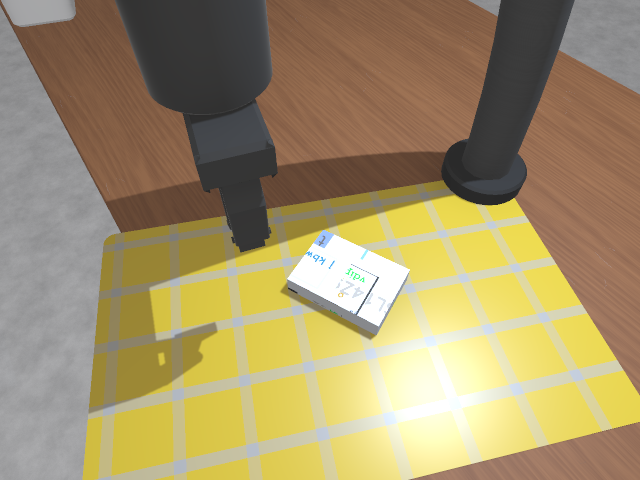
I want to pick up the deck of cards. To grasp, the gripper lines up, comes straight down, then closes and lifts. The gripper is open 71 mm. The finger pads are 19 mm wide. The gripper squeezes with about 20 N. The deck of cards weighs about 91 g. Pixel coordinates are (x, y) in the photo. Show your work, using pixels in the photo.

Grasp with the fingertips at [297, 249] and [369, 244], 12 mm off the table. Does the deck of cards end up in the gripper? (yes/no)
Way in: clear.
The fingers overlap it by 7 mm from their tips.
They meet a corner or a slope.
That's too steep for friction to hold.
Answer: no
